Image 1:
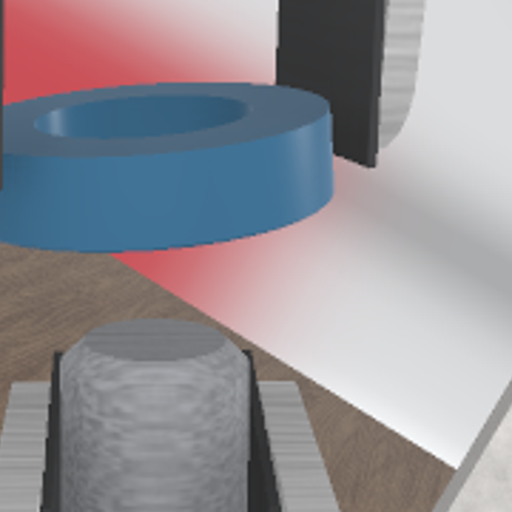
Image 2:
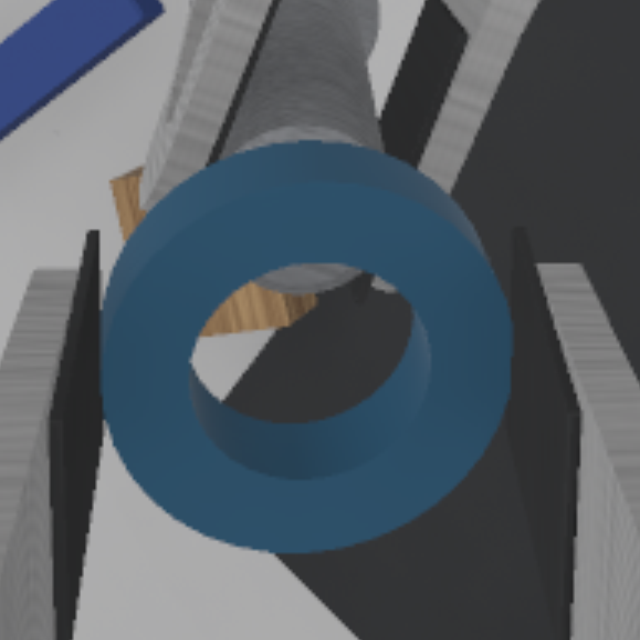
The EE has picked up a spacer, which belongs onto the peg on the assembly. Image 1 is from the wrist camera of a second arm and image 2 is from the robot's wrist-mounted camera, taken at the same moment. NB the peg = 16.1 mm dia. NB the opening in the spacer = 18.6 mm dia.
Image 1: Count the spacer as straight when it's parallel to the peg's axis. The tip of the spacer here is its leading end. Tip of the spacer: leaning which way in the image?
Right

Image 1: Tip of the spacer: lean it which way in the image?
Left

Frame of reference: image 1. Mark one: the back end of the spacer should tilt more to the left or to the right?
right

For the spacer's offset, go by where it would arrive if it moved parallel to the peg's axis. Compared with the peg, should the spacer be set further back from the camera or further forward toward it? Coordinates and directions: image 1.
Further forward

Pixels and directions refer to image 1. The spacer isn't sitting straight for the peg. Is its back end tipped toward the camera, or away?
Toward

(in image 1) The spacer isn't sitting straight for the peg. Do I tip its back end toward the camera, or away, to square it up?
Away

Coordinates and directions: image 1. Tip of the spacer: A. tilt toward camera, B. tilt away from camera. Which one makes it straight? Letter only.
A
